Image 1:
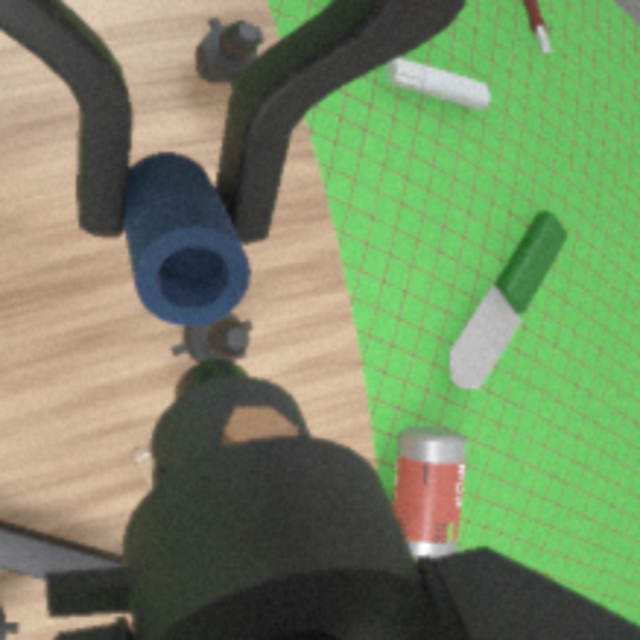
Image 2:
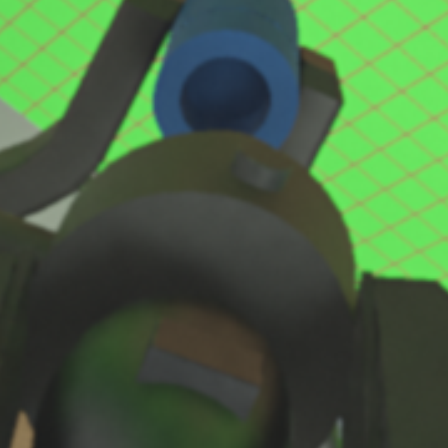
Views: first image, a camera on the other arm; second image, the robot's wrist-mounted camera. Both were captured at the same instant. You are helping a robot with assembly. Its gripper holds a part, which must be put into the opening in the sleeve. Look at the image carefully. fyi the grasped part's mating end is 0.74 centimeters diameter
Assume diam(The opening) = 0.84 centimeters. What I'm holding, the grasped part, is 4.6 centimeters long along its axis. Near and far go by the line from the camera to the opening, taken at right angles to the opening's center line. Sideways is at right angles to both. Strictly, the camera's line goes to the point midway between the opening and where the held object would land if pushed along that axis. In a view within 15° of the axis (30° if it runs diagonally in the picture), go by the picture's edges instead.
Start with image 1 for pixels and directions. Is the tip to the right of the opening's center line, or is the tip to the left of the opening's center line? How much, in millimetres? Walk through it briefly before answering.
Tip at [212, 389], opening at [193, 278]
Gap along the axis ≈ 19.5 mm
Pushed straight in, it lands at [182, 279]
Its miss has a component of 10.8 px left
Scale that way ≈ 8.71 px/mm
Offset = 10.8 / 8.71 = 1.2 mm
Answer: Left, 1.2 mm
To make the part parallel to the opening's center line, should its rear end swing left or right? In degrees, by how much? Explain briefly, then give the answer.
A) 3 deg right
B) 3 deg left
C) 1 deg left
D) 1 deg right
Tip at [212, 389]
20 mm back along its center line: [264, 564]
If it were straight, that would be at [253, 566]
The difference has a component of 11.5 px right
At about 13.37 px/mm, that's 11.5 / 13.37 = 0.9 mm
Its rear end leans asin(0.9 / 20) = 3° that way, so its tip points left
Answer: B
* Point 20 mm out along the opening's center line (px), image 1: [226, 391]
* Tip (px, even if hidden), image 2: [227, 184]
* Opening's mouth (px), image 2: [225, 100]
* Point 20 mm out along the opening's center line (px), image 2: [212, 182]
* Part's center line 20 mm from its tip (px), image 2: [199, 297]
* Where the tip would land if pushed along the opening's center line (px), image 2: [238, 104]
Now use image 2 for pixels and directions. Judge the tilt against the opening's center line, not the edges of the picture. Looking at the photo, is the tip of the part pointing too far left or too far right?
It's pointing too far right.
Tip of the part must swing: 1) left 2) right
1
